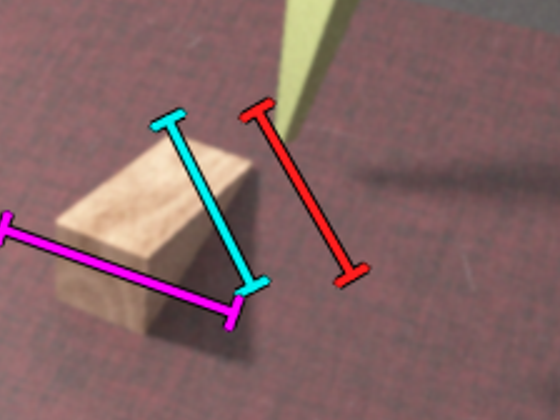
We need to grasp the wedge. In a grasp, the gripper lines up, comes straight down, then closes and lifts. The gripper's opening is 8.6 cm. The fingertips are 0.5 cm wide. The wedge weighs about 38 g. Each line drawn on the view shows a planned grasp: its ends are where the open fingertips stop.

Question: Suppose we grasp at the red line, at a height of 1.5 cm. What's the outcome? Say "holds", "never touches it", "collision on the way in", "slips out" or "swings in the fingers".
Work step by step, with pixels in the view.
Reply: Open fingertips: (257, 110) and (351, 275)
Way in: clear.
Between the pads: nothing. They close 2.6 cm to the side of it.
Answer: never touches it
